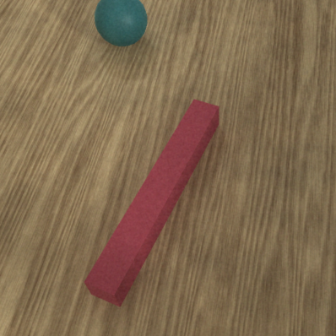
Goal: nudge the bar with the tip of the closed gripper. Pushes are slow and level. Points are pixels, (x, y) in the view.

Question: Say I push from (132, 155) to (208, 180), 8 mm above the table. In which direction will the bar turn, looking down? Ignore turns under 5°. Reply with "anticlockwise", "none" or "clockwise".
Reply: clockwise
